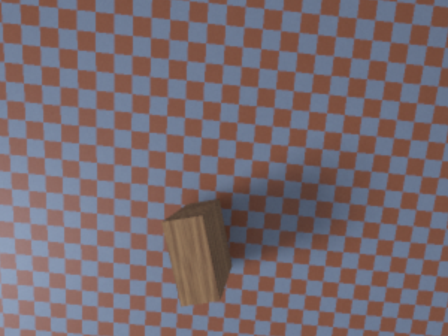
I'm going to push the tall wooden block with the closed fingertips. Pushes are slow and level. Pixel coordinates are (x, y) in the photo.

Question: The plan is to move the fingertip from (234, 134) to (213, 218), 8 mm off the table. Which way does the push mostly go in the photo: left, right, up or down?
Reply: down

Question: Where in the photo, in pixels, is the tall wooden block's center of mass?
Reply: (202, 247)

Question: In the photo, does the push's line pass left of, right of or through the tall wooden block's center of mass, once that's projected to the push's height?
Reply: Through it

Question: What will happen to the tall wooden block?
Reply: It slides along with almost no turn.
